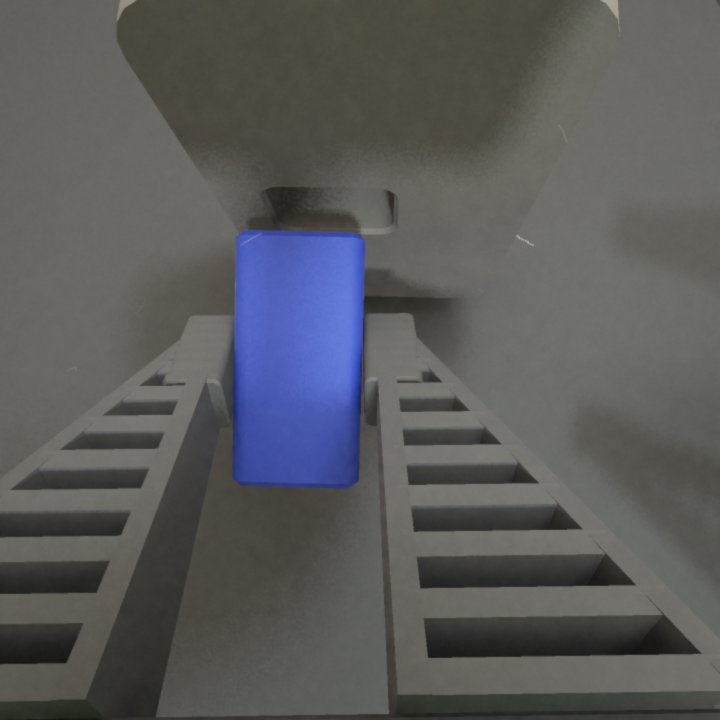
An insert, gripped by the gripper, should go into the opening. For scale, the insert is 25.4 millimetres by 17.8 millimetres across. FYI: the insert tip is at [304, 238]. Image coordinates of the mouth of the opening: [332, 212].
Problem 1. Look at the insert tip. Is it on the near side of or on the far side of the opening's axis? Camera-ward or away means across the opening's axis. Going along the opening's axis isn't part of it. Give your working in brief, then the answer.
Leading end at [304, 238], opening at [332, 212]
Gap along the axis ≈ 7.0 mm
Pushed straight in, it lands at [306, 207]
Its miss has a component of 2.8 px to the near side
Scale that way ≈ 2.24 px/mm
Offset = 2.8 / 2.24 = 1.2 mm
Answer: near side

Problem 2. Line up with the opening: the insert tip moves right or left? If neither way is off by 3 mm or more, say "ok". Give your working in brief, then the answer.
Leading end at [304, 238], opening at [332, 212]
Gap along the axis ≈ 7.0 mm
Pushed straight in, it lands at [306, 207]
Its miss has a component of 26.2 px left
Scale that way ≈ 4.75 px/mm
Offset = 26.2 / 4.75 = 5.5 mm
Answer: right

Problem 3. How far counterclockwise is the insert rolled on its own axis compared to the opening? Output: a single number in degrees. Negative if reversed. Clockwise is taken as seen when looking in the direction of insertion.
-4

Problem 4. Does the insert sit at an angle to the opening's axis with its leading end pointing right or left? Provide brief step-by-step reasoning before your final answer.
Leading end at [304, 238]
30 mm back along its center line: [301, 382]
If it were straight, that would be at [293, 381]
The difference has a component of 7.2 px right
At about 4.96 px/mm, that's 7.2 / 4.96 = 1.5 mm
Its back end leans asin(1.5 / 30) = 3° that way, so its leading end points left
Answer: left

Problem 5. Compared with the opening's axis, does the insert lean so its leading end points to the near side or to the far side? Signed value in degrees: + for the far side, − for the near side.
-14

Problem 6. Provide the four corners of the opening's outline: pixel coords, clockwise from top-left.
[261, 189], [393, 191], [393, 232], [281, 230]

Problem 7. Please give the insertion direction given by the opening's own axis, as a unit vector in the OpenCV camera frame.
[0.05, -0.98, 0.20]

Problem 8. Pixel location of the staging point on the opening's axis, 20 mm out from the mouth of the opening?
[326, 302]

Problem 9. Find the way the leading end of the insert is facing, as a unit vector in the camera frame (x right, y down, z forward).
[0.03, -1.00, -0.04]

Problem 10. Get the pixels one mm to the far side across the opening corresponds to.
2.2

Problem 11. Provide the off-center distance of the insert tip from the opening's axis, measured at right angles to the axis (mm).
5.7
